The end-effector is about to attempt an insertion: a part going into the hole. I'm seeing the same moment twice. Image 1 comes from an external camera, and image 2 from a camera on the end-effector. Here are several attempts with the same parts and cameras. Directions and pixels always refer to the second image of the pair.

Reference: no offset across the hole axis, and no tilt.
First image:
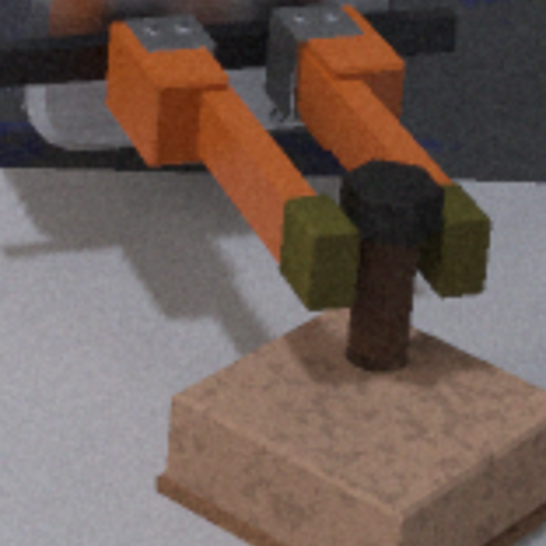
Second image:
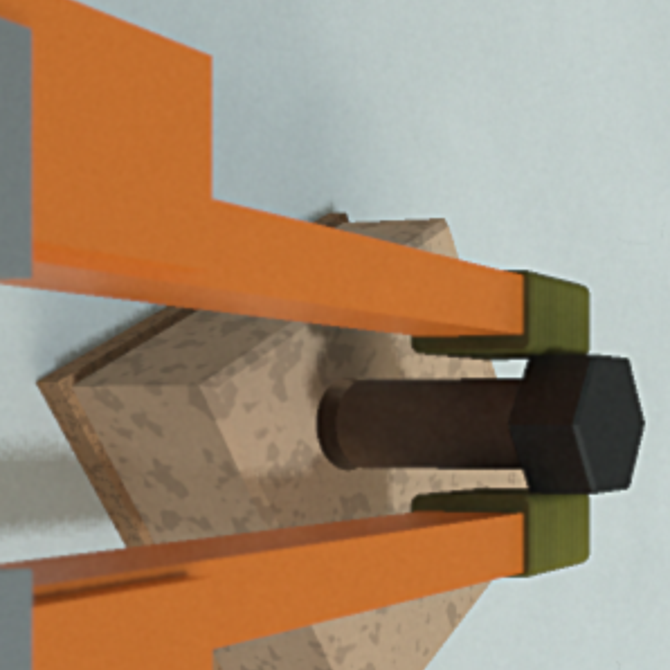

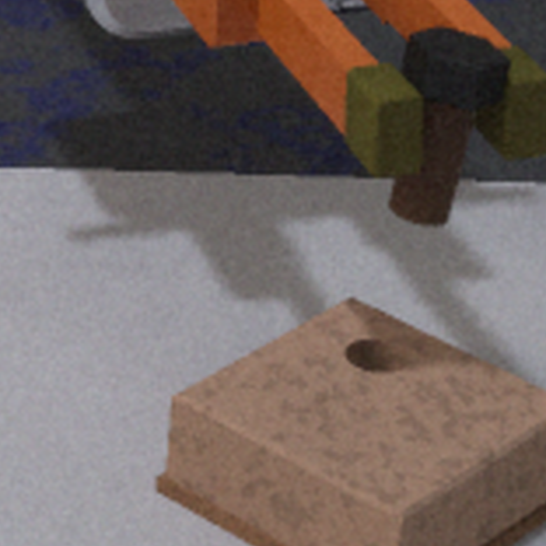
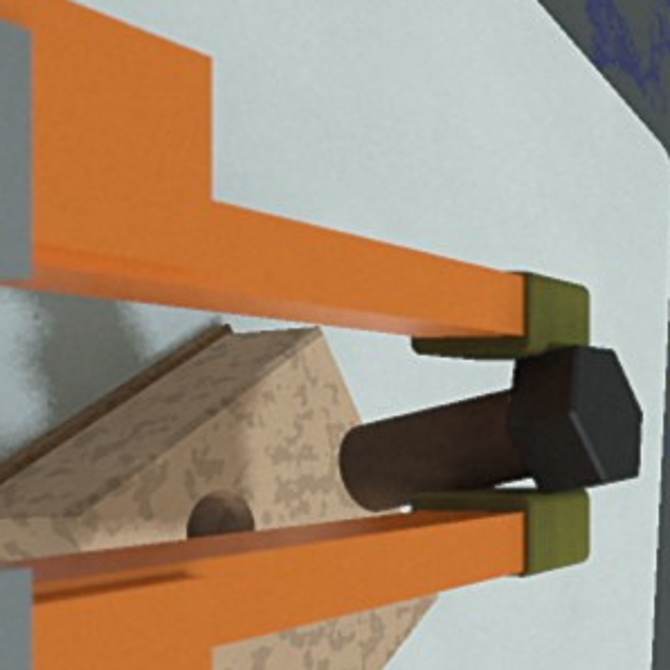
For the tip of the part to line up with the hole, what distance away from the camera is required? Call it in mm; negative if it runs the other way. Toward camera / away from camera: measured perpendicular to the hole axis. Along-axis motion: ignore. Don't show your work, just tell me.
+5.5

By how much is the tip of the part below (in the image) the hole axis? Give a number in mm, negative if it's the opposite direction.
-8.6

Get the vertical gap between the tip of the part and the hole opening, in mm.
30.4 mm

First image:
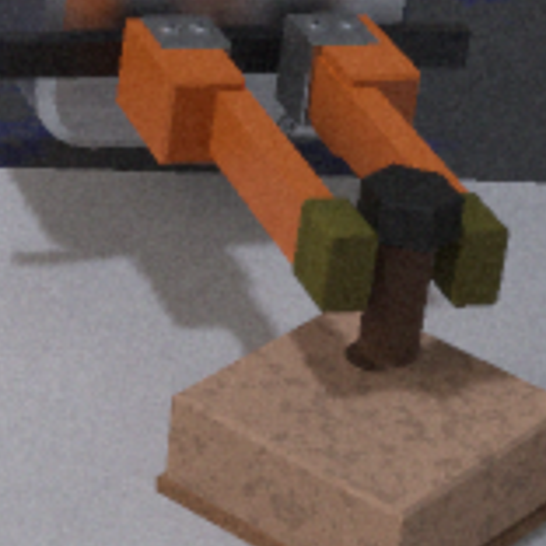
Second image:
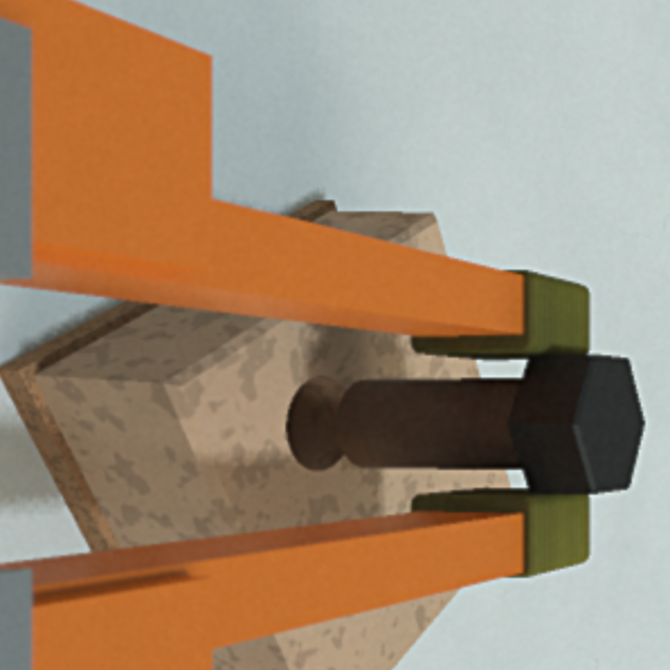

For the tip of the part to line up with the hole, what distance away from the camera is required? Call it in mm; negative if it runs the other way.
-4.4

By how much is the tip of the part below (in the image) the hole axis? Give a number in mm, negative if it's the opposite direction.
-0.4

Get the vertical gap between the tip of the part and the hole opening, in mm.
4.0 mm

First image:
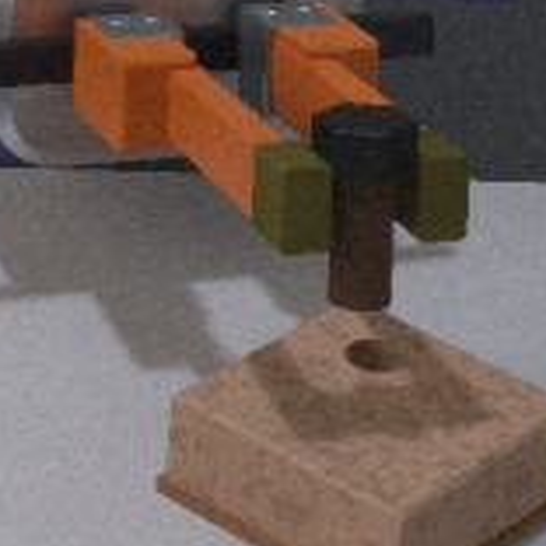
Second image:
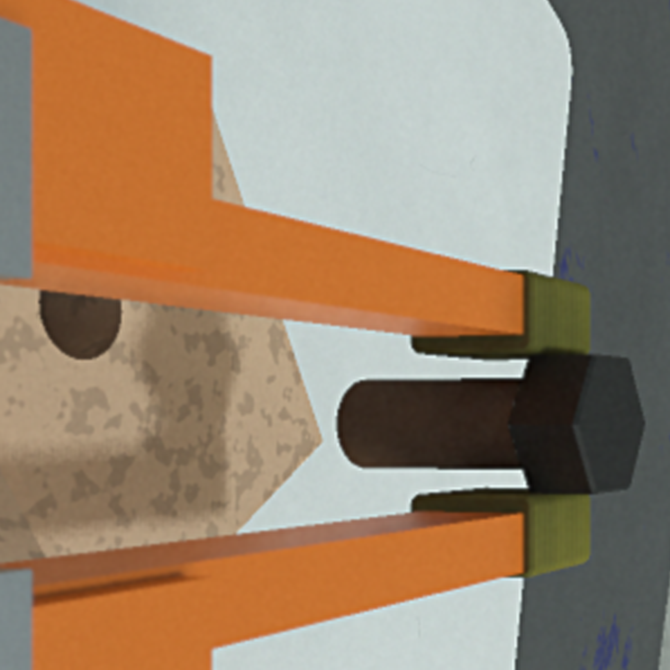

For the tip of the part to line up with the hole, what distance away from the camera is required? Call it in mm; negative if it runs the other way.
-19.4

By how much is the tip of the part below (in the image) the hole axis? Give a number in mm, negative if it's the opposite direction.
+15.6

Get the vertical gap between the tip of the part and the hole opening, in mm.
26.5 mm
